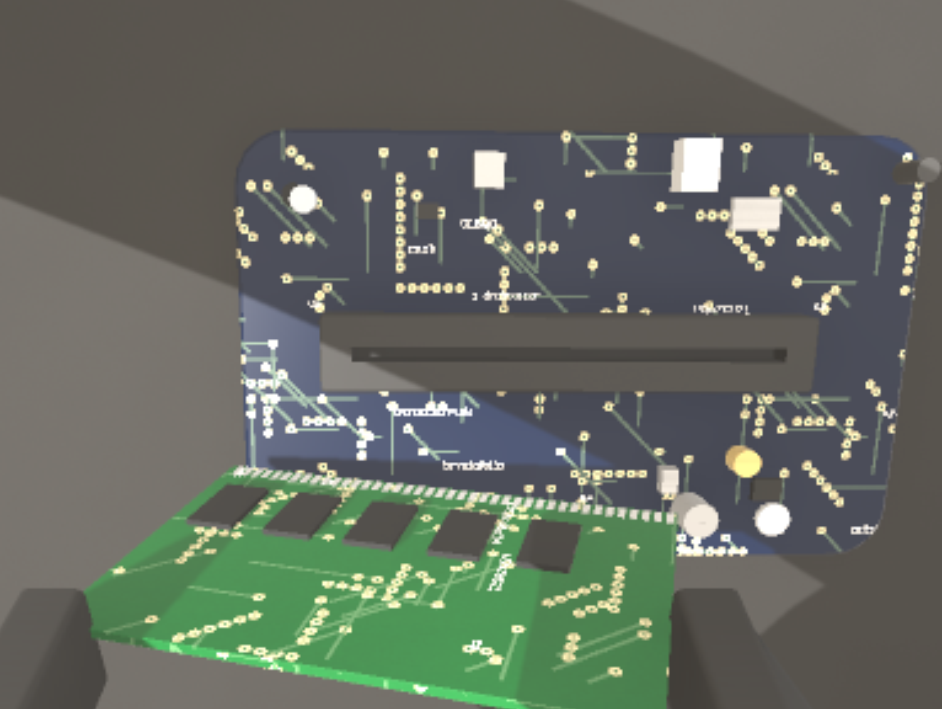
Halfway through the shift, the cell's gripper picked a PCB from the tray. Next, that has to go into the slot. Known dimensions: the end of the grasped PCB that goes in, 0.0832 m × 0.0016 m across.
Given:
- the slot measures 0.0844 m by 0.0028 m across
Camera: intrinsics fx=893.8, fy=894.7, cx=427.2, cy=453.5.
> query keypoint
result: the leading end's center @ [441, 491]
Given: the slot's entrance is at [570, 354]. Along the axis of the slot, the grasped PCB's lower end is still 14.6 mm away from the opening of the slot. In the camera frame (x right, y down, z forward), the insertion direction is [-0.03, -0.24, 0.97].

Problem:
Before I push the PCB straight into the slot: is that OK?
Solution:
No. Tilt the PCB's rear end 18° right and 9° toward the top of the picture, pivoting on its leading end. Shift the PCB 25.5 mm right and 22.9 mm toward the top of the picture. Then push it straight in.
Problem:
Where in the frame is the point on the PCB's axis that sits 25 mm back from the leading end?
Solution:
[400, 557]
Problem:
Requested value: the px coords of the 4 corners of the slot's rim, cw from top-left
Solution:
[355, 347], [782, 348], [781, 362], [355, 361]
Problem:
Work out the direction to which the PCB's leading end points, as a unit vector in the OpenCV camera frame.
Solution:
[0.27, -0.38, 0.88]
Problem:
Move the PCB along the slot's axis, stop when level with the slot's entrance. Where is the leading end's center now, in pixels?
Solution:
[437, 470]
